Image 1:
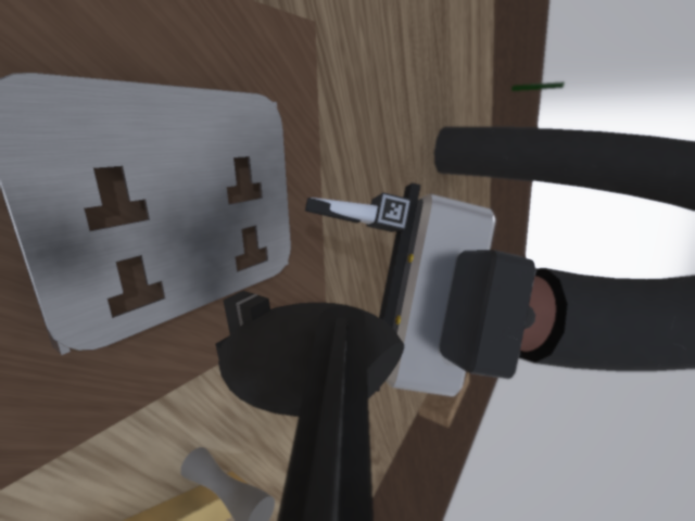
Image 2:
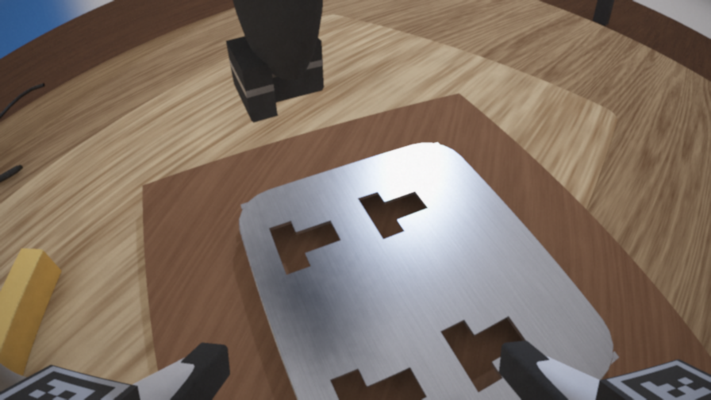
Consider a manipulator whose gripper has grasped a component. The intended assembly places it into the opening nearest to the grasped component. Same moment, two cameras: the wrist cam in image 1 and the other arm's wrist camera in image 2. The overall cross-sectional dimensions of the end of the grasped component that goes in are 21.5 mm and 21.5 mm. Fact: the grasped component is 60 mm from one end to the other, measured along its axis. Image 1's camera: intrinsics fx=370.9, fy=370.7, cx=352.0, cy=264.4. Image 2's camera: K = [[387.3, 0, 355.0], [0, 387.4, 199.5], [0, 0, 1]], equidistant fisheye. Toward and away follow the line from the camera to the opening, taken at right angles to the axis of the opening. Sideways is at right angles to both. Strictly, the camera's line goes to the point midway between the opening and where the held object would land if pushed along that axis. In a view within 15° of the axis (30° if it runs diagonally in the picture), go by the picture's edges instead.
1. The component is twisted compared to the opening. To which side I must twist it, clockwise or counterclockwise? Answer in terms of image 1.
Clockwise

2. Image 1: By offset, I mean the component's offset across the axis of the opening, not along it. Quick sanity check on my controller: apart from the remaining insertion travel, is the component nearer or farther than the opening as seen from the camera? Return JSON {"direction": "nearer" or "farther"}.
{"direction": "farther"}

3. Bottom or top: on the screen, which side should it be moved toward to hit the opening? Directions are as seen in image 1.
bottom

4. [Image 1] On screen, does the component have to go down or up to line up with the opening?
Down
